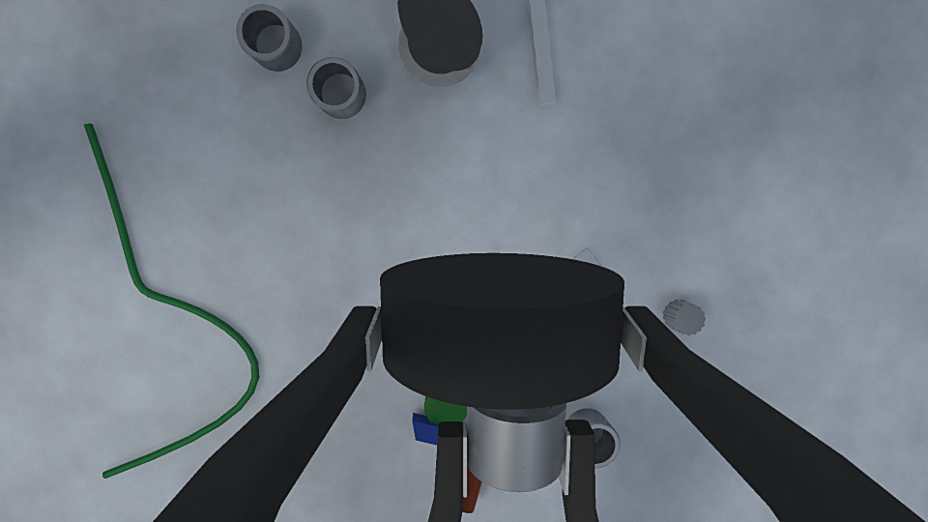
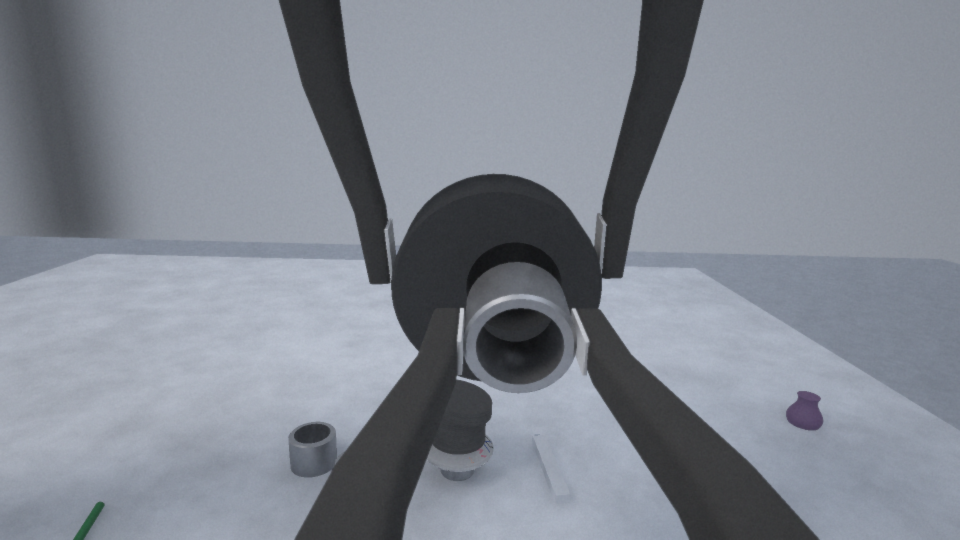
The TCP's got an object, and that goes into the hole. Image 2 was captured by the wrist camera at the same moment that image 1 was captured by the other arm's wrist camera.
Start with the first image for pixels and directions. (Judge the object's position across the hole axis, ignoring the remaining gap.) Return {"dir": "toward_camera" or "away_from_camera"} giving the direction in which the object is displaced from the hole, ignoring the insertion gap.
{"dir": "away_from_camera"}
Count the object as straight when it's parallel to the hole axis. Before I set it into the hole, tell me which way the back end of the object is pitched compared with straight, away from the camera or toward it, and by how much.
Away from the camera by 2°
